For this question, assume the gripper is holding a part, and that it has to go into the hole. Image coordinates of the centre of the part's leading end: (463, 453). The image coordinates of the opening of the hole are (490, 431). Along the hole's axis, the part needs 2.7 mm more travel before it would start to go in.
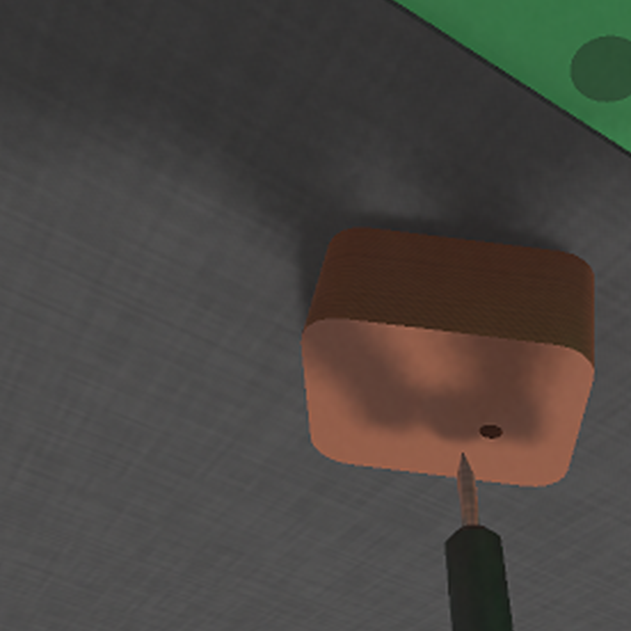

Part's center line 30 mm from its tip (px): (481, 621)
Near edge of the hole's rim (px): (491, 424)
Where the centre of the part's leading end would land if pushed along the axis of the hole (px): (464, 440)
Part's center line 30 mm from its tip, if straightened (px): (441, 622)
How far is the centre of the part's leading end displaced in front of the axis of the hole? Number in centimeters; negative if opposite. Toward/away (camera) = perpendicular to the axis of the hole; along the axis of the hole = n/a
-0.34
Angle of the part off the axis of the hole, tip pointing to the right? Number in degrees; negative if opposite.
-11
